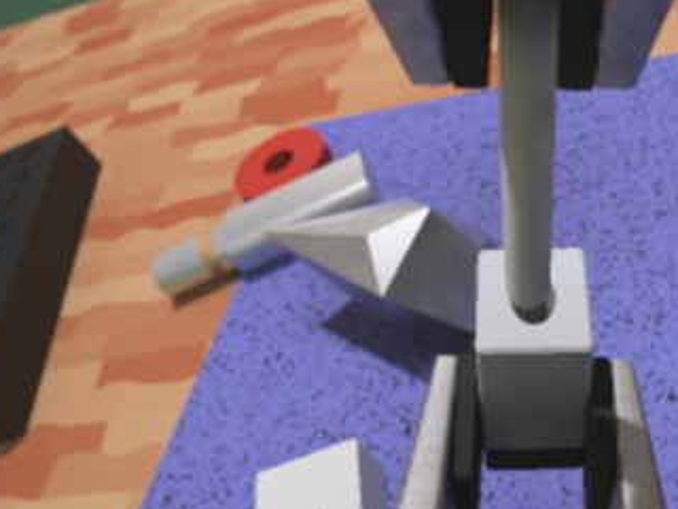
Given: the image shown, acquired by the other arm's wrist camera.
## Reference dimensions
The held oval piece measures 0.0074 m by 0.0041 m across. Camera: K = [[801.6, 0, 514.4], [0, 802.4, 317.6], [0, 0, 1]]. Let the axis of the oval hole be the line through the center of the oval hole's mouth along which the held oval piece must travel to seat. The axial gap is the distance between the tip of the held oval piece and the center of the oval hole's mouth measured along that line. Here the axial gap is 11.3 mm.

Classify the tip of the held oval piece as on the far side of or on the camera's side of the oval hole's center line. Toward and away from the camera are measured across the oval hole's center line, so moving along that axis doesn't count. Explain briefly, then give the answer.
Tip at [527, 281], oval hole at [533, 295]
Gap along the axis ≈ 11.3 mm
Pushed straight in, it lands at [527, 361]
Its miss has a component of 65.7 px towards the camera
Scale that way ≈ 7.17 px/mm
Offset = 65.7 / 7.17 = 9.2 mm
Answer: Camera's side
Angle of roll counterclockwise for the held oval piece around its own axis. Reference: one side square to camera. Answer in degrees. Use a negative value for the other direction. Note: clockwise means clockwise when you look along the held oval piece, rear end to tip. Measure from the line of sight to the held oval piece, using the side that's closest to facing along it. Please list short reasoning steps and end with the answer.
Across its tip, its midline runs from [505, 281] to [550, 281]
Square to the camera, that would run from [505, 281] to [550, 281]
So it's rolled about 0°
Answer: 0
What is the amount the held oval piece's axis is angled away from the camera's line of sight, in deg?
45°
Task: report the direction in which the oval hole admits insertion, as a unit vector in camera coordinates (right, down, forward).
[0.01, 0.67, 0.74]
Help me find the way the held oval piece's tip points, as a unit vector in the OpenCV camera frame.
[0.01, 0.67, 0.74]
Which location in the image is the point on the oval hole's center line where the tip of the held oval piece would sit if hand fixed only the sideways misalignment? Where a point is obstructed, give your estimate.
[533, 214]
